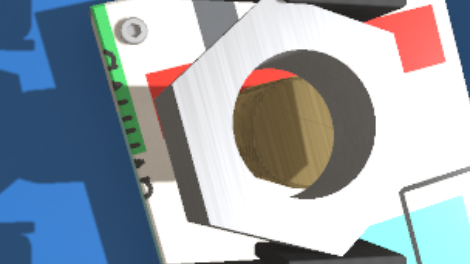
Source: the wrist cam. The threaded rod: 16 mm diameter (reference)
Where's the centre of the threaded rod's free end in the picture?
(309, 131)
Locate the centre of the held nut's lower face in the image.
(272, 133)
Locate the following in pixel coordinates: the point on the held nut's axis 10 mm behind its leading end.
(296, 126)
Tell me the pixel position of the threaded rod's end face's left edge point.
(257, 131)
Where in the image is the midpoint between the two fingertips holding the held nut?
(381, 131)
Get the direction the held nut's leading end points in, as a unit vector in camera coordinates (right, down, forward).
[-0.37, 0.08, 0.93]
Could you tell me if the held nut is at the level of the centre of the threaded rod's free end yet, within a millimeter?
No
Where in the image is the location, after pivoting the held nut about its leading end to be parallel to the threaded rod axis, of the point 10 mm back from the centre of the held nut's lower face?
(292, 134)
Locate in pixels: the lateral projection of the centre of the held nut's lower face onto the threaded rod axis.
(327, 131)
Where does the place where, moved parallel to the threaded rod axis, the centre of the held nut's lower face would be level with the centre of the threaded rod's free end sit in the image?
(257, 133)
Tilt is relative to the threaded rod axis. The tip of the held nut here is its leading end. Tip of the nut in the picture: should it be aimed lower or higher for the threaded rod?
higher
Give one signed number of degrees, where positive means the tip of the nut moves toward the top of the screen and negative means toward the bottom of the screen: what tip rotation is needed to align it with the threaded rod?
4.7
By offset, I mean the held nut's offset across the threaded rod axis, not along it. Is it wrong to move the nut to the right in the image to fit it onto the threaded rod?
No
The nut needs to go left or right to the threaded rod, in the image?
Right
